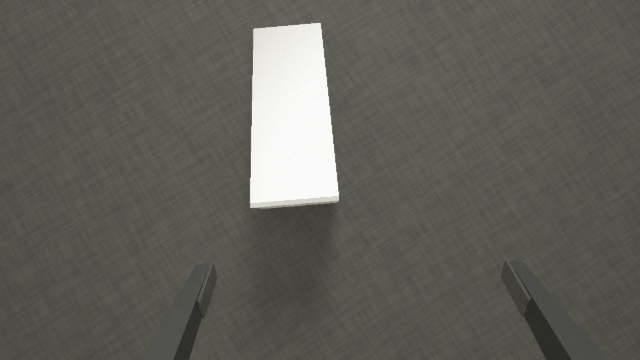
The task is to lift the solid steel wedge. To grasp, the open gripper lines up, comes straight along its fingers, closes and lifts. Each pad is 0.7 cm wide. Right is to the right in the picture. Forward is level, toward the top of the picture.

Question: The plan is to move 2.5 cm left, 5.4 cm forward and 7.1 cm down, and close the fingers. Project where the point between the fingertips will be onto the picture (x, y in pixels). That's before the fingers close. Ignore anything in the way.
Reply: (296, 139)

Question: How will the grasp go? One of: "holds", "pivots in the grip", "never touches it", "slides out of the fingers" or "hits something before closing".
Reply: holds

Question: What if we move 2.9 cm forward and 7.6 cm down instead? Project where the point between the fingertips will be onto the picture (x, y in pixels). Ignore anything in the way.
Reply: (345, 190)

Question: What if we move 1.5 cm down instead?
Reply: (354, 262)
